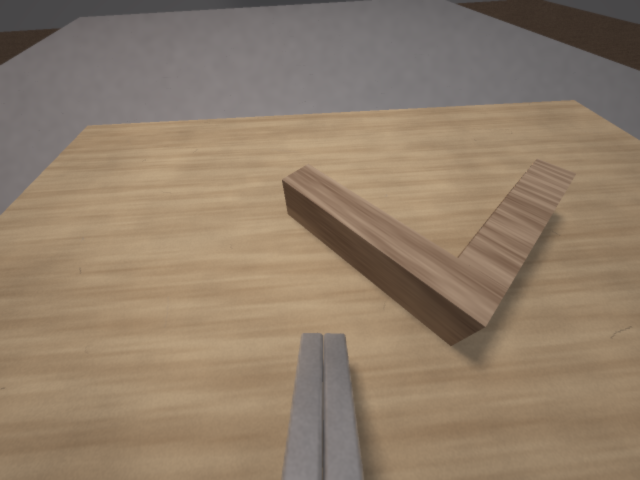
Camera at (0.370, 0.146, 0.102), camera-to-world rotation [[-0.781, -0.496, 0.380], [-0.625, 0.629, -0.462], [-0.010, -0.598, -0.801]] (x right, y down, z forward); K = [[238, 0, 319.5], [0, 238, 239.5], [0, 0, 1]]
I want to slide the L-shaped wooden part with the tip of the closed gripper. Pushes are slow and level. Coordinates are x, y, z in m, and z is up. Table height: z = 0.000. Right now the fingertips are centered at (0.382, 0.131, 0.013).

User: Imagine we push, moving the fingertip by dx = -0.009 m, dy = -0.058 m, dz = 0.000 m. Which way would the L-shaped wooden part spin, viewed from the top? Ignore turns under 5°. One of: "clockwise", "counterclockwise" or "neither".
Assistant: neither

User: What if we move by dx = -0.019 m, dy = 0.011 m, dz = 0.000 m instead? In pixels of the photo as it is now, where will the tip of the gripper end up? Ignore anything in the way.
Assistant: (351, 423)

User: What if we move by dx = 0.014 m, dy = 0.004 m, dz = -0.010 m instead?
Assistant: (288, 338)
